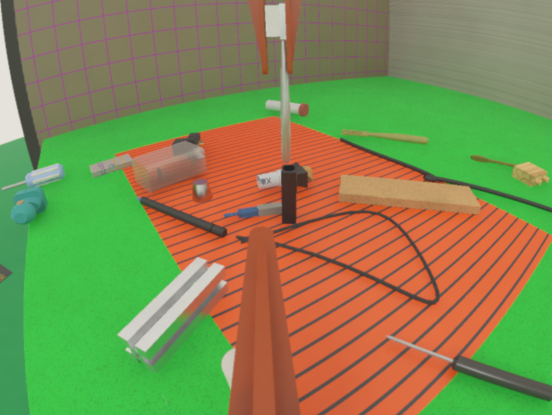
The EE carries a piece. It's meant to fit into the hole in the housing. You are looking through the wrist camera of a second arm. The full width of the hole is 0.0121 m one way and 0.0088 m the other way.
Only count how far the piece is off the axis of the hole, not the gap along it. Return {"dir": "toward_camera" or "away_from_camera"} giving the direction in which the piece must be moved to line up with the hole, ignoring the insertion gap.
{"dir": "away_from_camera"}
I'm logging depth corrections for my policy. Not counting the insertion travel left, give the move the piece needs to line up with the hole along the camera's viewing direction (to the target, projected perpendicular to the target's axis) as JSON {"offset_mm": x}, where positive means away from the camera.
{"offset_mm": 3}
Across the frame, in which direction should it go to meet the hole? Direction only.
right
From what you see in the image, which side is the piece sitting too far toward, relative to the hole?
The left
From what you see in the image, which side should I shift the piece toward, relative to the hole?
The right
